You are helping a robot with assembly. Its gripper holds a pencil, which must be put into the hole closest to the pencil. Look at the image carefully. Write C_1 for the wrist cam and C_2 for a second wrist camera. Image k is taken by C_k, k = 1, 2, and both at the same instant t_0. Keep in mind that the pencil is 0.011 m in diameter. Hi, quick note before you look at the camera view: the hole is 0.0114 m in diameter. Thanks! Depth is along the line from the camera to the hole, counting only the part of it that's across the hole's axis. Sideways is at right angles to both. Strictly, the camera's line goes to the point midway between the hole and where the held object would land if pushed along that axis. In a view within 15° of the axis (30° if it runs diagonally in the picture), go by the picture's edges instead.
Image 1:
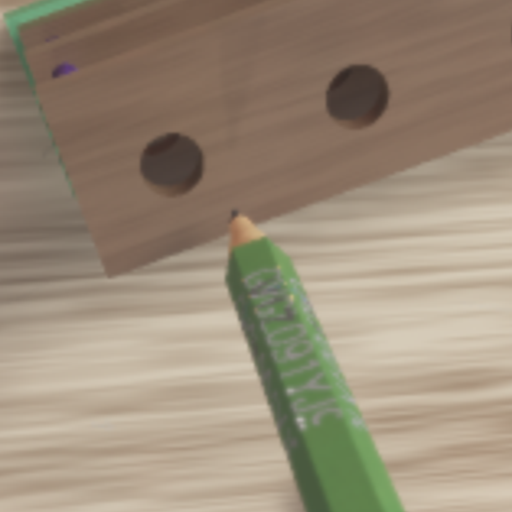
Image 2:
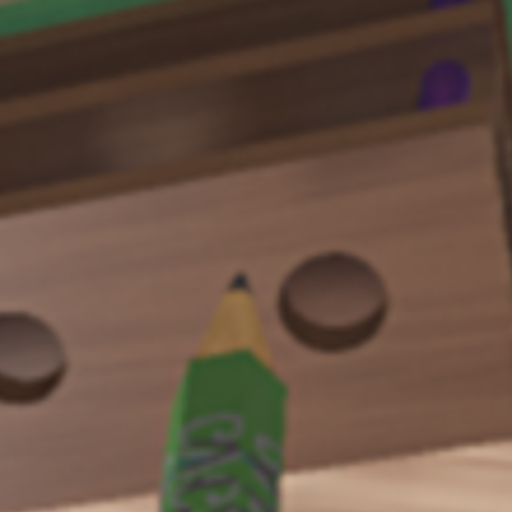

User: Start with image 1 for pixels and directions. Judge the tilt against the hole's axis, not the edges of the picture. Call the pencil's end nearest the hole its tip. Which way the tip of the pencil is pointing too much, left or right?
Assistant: It points too much to the right.
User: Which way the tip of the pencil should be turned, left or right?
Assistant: It should be turned to the left.
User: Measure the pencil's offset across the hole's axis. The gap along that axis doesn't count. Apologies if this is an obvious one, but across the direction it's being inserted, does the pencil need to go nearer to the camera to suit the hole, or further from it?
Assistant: nearer
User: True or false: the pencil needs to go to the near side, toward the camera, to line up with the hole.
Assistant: True
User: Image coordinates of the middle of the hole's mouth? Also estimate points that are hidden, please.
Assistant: (172, 165)
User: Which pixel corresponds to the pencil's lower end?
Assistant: (234, 212)
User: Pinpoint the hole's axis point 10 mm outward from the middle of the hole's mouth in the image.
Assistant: (181, 184)
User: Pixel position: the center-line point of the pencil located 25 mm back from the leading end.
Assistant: (257, 269)
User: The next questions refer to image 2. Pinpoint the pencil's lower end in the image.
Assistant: (240, 277)
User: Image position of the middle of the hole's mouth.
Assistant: (332, 303)
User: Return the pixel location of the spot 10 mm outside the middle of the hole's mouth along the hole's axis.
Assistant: (326, 352)
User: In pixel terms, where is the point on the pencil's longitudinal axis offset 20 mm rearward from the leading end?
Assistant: (231, 376)
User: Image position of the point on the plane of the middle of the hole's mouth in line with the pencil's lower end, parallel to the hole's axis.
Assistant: (247, 238)
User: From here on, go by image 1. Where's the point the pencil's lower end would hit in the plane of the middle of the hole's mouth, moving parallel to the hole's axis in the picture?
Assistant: (225, 196)
